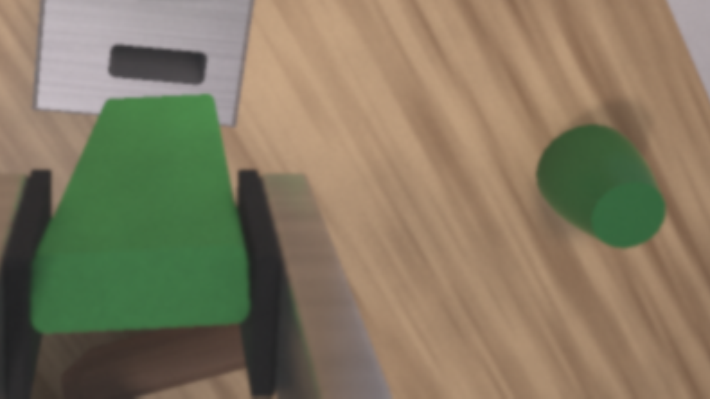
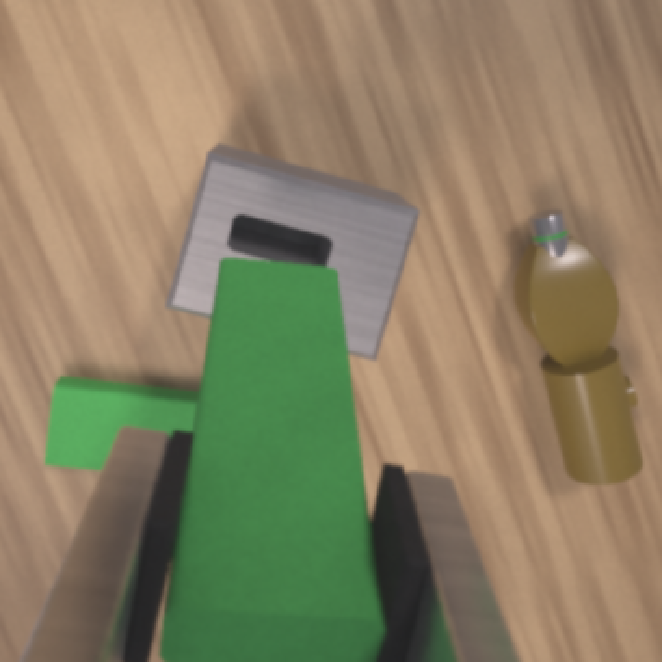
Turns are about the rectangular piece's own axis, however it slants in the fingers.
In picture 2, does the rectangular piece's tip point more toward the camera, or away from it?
away
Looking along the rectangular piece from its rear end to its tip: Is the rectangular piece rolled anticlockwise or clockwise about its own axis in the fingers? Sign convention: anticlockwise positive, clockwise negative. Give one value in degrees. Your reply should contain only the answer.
+4
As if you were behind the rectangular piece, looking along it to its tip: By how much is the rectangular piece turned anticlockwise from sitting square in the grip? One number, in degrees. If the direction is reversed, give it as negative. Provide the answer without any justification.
+4
